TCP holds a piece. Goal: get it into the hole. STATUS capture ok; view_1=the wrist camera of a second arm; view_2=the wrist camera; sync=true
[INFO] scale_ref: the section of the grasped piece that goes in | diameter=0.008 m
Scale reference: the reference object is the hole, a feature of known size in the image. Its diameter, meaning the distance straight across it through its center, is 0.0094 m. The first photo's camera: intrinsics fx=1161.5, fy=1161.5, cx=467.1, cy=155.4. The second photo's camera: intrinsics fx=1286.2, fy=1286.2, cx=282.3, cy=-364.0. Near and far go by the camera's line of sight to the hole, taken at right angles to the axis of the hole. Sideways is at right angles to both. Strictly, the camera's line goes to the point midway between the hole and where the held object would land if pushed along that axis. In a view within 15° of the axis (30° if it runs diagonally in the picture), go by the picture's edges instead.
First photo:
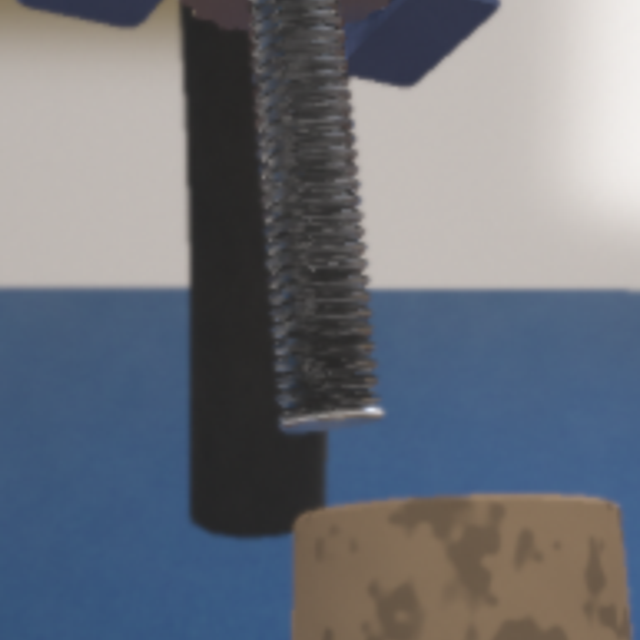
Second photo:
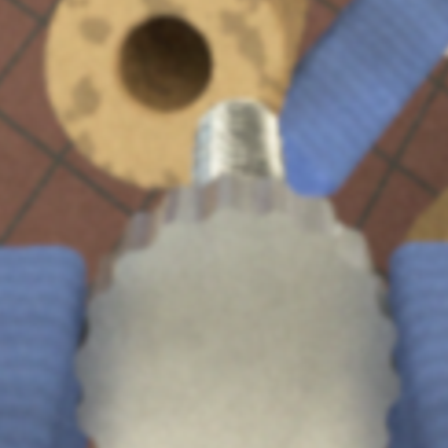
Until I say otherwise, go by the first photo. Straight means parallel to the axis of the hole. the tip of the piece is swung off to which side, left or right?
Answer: right
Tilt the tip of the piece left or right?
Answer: Left
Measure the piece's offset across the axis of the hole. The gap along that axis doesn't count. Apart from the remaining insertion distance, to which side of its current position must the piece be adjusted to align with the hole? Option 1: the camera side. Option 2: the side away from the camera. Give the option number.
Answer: 2
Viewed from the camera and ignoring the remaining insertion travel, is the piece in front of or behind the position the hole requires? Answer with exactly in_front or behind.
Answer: in_front
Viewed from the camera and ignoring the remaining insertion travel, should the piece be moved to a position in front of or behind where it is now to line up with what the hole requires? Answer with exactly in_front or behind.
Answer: behind
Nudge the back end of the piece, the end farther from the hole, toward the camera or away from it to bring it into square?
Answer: Away from it
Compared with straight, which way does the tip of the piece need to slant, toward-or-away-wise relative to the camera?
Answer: Toward the camera
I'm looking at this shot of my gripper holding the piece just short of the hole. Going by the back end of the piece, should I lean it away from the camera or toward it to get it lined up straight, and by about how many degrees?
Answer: Away from the camera, 4°
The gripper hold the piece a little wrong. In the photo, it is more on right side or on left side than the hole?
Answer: Left side
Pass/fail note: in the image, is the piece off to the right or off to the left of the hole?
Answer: Off to the left
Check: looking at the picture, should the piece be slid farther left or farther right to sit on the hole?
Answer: Farther right
